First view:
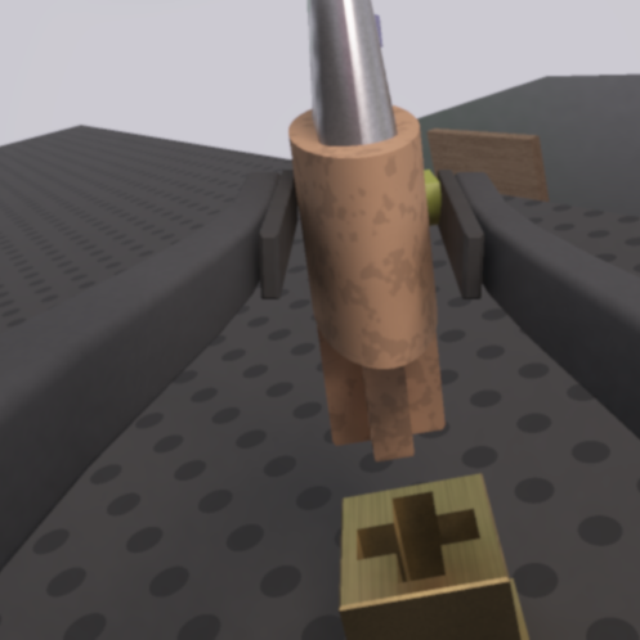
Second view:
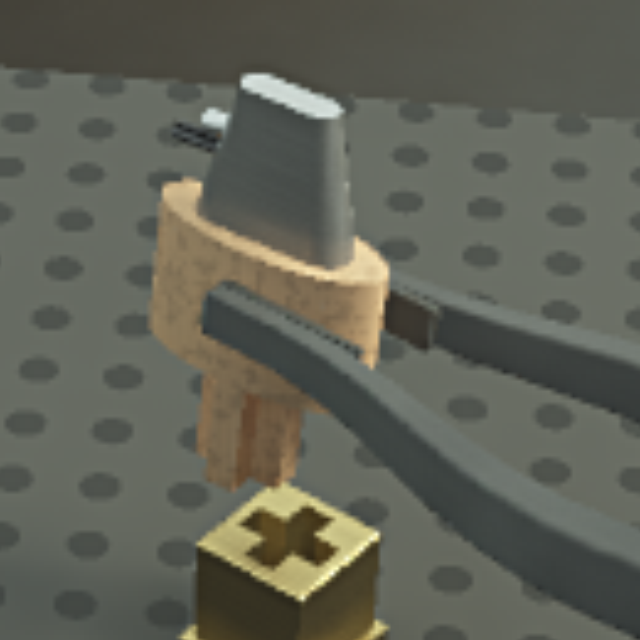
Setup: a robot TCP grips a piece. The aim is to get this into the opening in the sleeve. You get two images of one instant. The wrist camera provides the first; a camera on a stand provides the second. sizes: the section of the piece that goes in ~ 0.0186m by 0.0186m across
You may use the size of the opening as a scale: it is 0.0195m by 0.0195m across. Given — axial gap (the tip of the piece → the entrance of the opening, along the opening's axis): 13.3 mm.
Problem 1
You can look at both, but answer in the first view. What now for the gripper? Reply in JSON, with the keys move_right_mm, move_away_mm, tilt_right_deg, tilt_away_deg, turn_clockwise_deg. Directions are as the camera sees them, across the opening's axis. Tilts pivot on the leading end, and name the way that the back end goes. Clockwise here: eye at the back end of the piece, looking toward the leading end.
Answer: {"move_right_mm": 0.9, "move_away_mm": -10.1, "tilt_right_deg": -5, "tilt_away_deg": 1, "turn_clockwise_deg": 5}

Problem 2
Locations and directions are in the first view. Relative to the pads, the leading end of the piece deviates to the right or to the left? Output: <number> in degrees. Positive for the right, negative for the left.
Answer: +7

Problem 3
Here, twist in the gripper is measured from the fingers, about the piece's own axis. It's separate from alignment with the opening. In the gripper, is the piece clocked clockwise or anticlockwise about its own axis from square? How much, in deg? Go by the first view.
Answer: 5° anticlockwise
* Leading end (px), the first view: (387, 427)
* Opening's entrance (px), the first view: (416, 533)
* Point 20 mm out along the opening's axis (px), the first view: (392, 423)
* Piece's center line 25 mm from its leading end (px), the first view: (371, 289)
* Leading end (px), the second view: (244, 465)
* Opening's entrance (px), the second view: (289, 536)
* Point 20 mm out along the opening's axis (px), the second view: (293, 455)
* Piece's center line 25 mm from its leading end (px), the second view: (258, 355)
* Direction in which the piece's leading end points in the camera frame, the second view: [-0.08, 0.79, 0.60]
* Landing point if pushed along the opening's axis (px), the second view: (242, 519)
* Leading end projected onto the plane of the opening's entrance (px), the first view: (402, 495)
